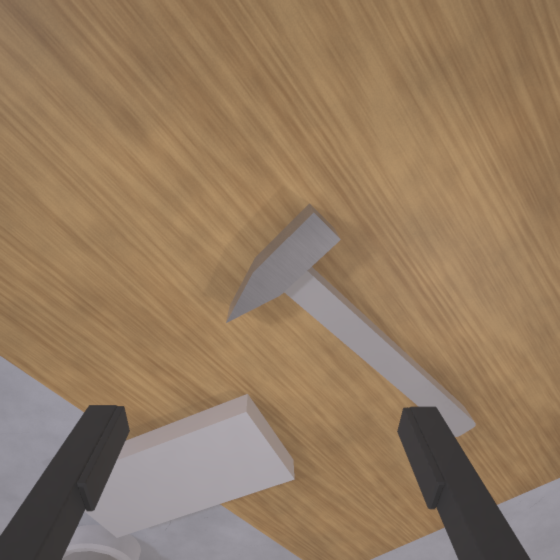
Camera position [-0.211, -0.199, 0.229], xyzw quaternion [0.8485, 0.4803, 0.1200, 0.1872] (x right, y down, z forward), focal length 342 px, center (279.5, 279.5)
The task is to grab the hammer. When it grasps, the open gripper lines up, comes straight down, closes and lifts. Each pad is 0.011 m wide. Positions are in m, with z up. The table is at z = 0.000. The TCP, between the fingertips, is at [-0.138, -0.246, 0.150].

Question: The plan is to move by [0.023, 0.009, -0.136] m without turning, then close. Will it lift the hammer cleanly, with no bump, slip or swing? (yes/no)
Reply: yes
